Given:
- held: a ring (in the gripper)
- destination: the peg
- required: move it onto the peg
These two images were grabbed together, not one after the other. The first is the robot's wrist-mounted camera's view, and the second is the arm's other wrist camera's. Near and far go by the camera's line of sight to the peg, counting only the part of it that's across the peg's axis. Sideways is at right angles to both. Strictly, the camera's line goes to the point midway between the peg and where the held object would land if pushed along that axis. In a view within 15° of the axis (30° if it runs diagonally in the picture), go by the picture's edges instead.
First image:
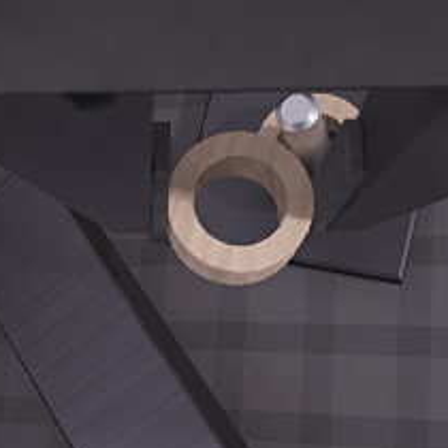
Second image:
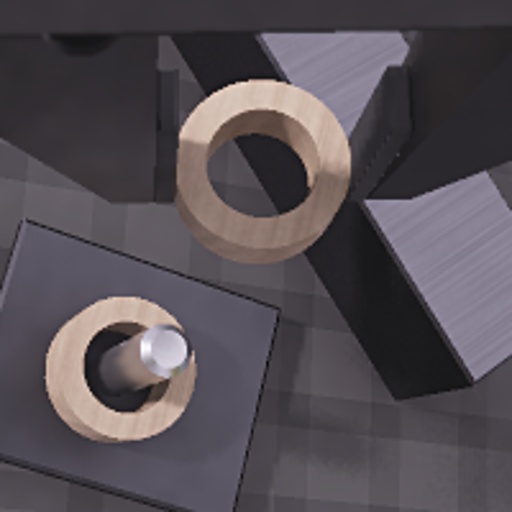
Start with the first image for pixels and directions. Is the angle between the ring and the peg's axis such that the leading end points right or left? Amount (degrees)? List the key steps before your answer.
Leading end at x=234, y=218
10 mm back along its center line: x=241, y=196
If it were straight, that would be at x=218, y=198
The difference has a component of 21.1 px right
At about 7.37 px/mm, that's 21.1 / 7.37 = 2.9 mm
Its rear end leans asin(2.9 / 10) = 17° that way, so its leading end points left
So: 17° left
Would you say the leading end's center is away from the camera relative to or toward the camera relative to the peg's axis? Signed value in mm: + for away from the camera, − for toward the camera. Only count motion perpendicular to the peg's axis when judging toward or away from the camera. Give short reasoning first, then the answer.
The first image: leading end at x=234, y=218, peg at x=295, y=108
The second image: leading end at x=255, y=184, peg at x=168, y=348
Let g be the gap along the axis, d the offset away from the first image's camera, and s the offset to the right in the first image
s ≈ -15.9 mm
In the first image it looks -11.2 mm out along the axis: 0.42 g + 0.9 d + 0.12 s = -11.2
In the second image it looks -14.2 mm across the axis (down is positive): 1.0 d - 0.01 s = -14.2
Solving: g = 8.6 mm, d = -14.4 mm
So: -14.4
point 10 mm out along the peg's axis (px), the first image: x=285, y=82
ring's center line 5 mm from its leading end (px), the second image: x=259, y=171
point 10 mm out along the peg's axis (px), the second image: x=197, y=336
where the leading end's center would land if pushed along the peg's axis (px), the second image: x=228, y=204
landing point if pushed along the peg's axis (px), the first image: x=246, y=233
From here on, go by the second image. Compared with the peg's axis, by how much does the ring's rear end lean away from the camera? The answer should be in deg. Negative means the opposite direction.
-16
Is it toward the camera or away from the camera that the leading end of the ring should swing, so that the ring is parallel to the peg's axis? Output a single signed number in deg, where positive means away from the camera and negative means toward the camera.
-16
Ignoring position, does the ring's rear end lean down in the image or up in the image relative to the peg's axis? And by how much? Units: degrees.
9° up
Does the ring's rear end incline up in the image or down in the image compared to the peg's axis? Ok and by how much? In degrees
9° up
